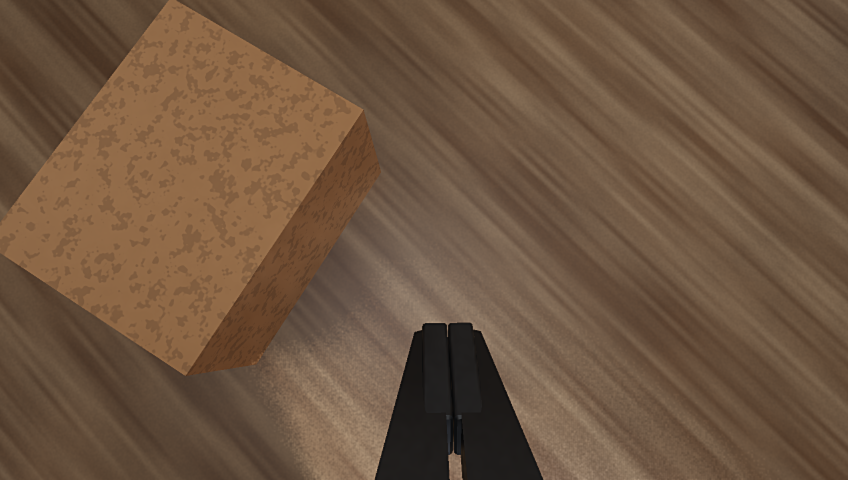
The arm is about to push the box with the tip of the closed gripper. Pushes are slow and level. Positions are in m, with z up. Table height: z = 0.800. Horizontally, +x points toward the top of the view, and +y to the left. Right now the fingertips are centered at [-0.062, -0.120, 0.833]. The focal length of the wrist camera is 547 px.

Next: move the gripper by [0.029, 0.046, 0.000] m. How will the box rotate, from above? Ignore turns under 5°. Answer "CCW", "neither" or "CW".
neither
